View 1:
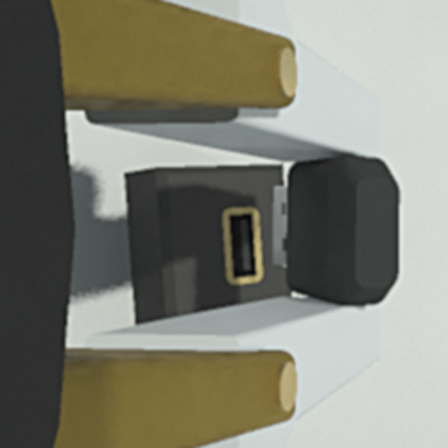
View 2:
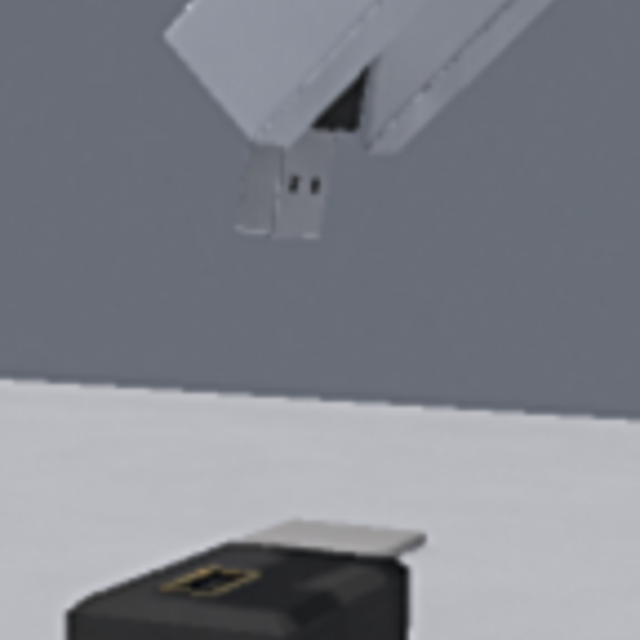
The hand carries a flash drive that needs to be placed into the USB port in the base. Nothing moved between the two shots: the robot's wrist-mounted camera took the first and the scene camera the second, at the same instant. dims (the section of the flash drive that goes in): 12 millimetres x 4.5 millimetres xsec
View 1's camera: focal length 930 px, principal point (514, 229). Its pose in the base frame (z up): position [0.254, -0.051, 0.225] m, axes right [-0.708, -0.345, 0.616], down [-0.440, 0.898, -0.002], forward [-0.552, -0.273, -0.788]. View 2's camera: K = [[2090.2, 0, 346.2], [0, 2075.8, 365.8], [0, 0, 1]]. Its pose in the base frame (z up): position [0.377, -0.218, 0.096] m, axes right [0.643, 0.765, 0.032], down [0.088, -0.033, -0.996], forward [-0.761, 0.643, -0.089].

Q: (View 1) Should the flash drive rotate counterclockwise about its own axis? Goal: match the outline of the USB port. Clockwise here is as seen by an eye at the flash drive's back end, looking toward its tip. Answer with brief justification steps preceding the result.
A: Across its tip, its midline runs from (287, 264) to (287, 186)
Matched to the USB port, that would run from (289, 264) to (285, 186)
So it's rolled about 4° clockwise
So: yes
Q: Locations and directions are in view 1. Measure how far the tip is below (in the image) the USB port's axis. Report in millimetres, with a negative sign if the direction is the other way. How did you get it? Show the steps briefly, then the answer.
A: Tip at (287, 225), USB port at (242, 245)
Gap along the axis ≈ 39.6 mm
Pushed straight in, it lands at (198, 226)
Its miss has a component of 18.3 px up in the image
Scale that way ≈ 5.25 px/mm
Offset = 18.3 / 5.25 = 3.5 mm
So: -3.5
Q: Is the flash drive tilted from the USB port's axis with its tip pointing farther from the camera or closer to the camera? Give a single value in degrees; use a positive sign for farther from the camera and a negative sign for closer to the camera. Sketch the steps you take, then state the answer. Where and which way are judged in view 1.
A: If it were straight, the flash drive would be seen about 24° from end-on
It's seen about 17° from end-on
Its back end leans 24 - 17 = 7° closer to the camera, so its tip points farther from the camera
So: 7
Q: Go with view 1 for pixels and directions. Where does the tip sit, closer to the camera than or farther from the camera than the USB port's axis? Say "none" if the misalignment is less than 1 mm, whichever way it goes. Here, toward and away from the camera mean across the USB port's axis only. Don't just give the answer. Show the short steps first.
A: View 1: tip at (287, 225), USB port at (242, 245)
View 2: tip at (277, 233), USB port at (211, 581)
Let g be the gap along the axis, d the offset away from view 1's camera, and s the offset downward in view 1
s ≈ -3.5 mm
In view 1 it looks 6.5 mm out along the axis: 0.37 g + 0.93 d + 0.02 s = 6.5
In view 2 it looks 37.5 mm out along the axis: 0.98 g + 0.09 d + 0.17 s = 37.5
Solving: g = 39.7 mm, d = -8.7 mm
So: closer
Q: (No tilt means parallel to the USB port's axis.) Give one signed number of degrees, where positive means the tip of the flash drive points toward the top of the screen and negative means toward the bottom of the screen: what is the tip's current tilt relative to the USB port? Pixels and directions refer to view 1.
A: 2
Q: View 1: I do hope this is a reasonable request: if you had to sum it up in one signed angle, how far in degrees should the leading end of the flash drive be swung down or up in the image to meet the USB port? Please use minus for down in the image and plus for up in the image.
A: -2°
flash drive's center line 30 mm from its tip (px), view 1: (358, 231)
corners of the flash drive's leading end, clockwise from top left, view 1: (273, 186), (302, 187), (301, 264), (272, 264)
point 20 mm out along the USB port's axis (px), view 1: (286, 246)
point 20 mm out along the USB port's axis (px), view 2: (216, 405)
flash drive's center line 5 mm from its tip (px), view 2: (284, 188)
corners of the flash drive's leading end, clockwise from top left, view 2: (234, 229), (283, 231), (319, 238), (272, 236)
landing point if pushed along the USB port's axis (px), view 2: (267, 594)
